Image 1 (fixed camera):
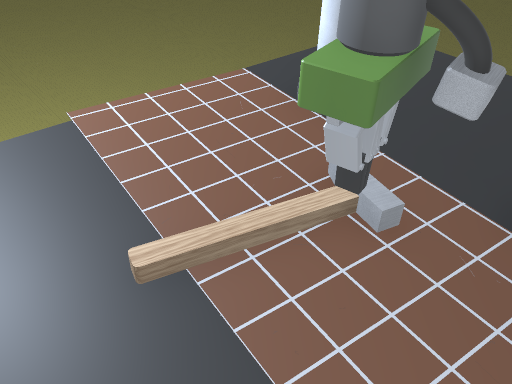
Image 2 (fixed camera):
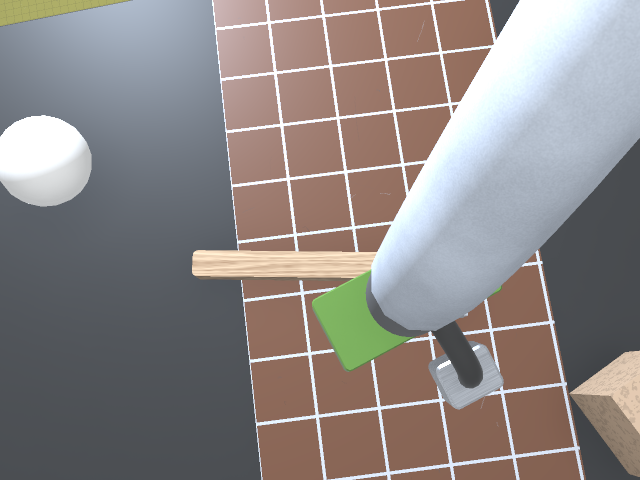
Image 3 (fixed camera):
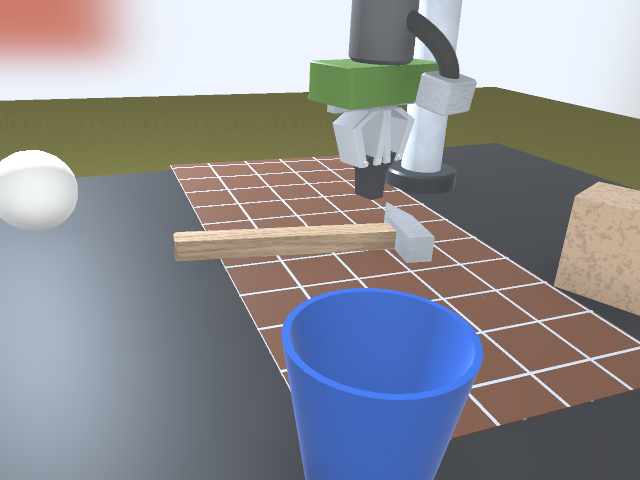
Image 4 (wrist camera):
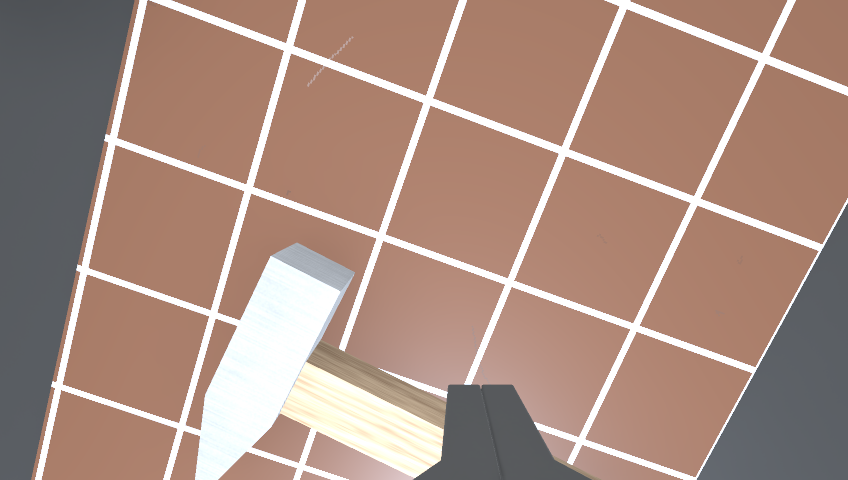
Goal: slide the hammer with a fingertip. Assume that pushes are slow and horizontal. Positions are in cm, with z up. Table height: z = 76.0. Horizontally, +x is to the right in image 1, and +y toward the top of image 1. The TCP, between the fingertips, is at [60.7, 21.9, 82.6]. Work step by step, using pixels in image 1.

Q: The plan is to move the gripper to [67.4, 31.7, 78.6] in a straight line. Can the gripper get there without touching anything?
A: Path of the gripper's tip: [350, 185] to [397, 158]
Height above the table: 6.6 cm to 2.6 cm
Nothing is in the way.
Answer: Yes
